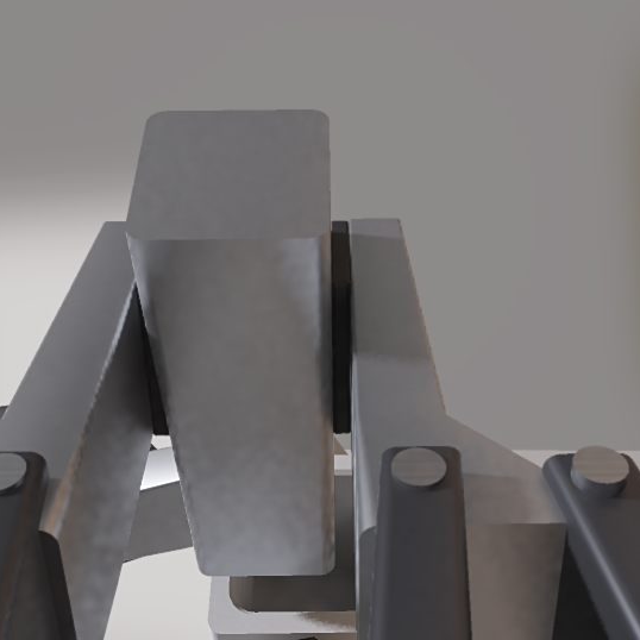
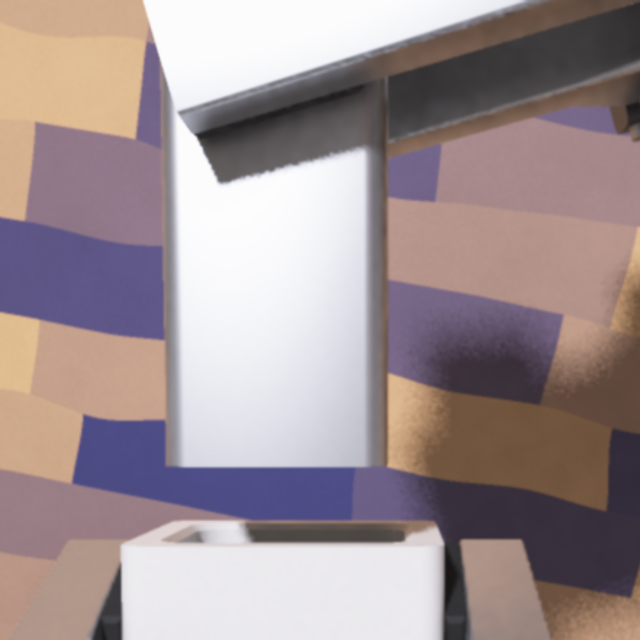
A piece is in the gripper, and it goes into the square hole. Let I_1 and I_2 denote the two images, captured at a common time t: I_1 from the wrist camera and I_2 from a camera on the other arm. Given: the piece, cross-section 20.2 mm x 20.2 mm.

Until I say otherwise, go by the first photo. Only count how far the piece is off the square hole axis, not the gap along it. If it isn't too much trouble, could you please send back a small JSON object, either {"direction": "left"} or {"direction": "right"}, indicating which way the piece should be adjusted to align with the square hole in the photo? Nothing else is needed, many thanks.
{"direction": "right"}

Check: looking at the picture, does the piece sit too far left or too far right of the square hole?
Too far left

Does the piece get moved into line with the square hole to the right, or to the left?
right

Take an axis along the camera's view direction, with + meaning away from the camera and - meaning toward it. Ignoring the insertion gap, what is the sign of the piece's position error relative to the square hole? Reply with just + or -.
+

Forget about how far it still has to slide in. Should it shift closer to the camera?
Yes
